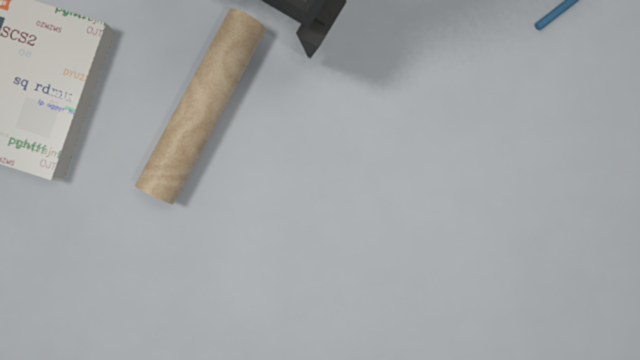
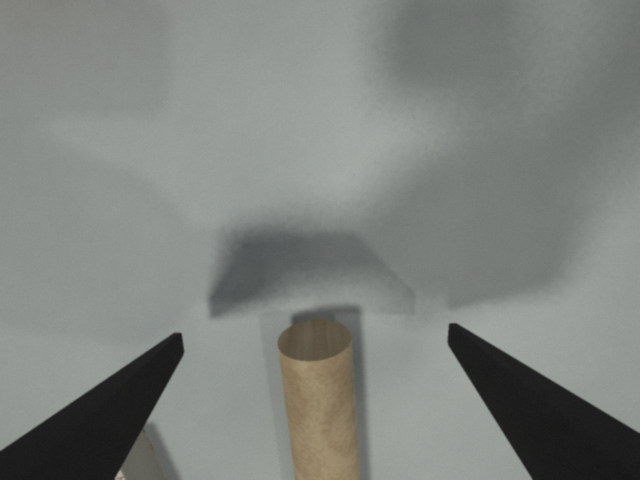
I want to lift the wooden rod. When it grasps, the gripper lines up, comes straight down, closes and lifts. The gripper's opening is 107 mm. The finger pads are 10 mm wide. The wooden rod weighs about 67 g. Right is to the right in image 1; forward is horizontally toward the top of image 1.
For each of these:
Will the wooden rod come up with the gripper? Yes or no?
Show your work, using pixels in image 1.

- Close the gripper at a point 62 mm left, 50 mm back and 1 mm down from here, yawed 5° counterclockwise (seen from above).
Open fingertips: (101, 51) and (230, 112)
Their height above the table: 19 mm
Way in: clear.
The fingers overlap it by 12 mm from their tips.
Width at the pads: 29 mm
Once gripped, the pads press on it about 15° from head-on.
Weight: about 67 g
Center of mass: (201, 106), 5 mm horizontally from the middle of where it's gripped
The pads can hold that.
Answer: Yes
